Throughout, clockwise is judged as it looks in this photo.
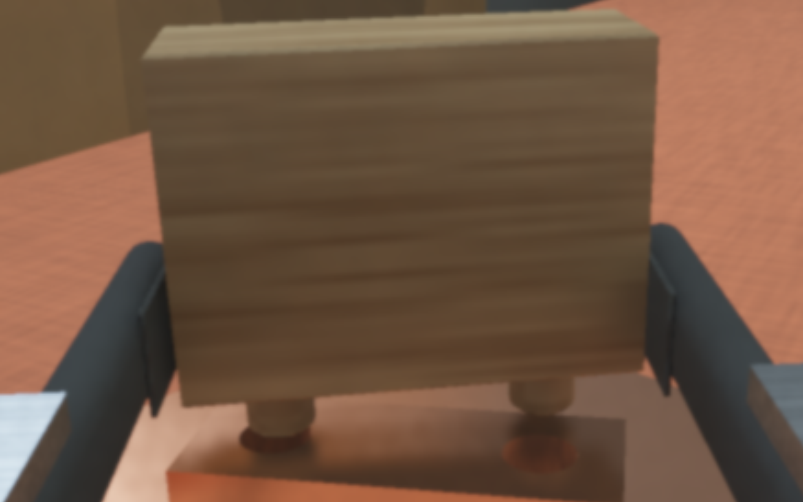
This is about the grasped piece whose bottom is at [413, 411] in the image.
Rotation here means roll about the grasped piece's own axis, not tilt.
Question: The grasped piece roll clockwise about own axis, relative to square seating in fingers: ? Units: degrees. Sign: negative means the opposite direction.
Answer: -4.4
